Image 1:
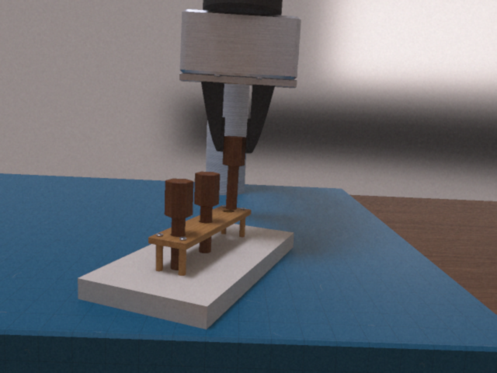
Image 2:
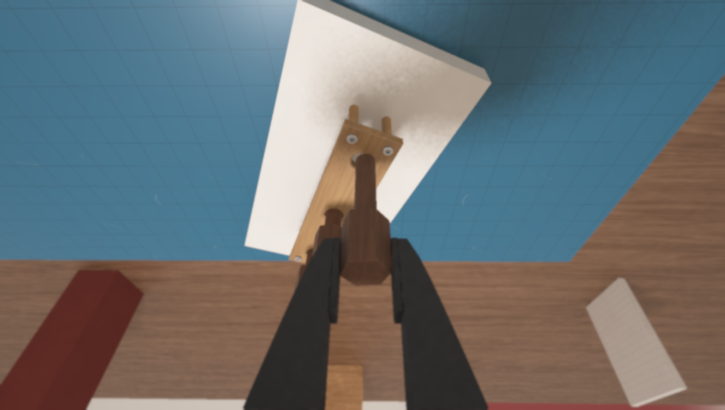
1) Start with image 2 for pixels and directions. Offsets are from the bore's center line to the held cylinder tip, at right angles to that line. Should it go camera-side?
No.

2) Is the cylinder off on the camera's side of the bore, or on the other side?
the camera's side

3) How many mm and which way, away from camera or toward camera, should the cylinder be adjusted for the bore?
1.9 mm away from the camera.

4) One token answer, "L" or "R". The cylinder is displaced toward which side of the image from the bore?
R

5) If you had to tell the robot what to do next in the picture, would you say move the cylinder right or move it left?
I'd say move it left.

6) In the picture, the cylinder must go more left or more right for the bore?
More left
